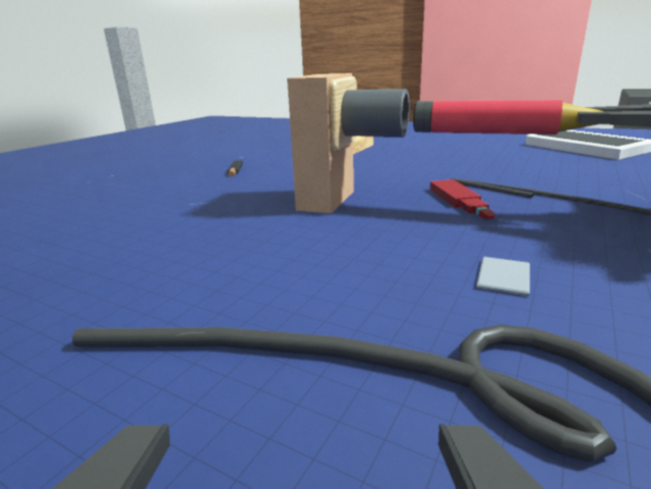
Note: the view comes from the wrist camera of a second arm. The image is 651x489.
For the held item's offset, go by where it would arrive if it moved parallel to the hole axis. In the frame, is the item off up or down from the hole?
down
